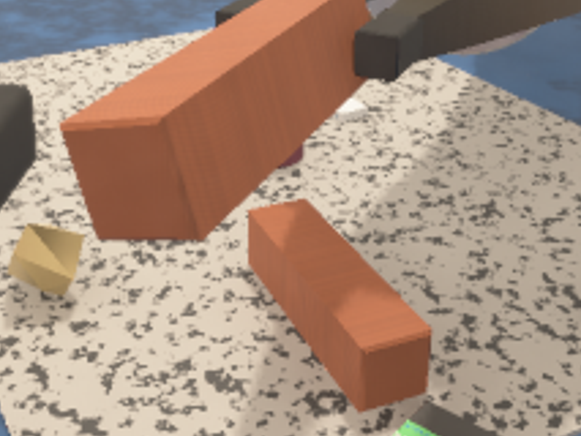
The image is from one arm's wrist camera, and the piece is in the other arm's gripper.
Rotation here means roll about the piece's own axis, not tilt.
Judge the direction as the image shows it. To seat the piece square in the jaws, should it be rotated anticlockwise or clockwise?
clockwise
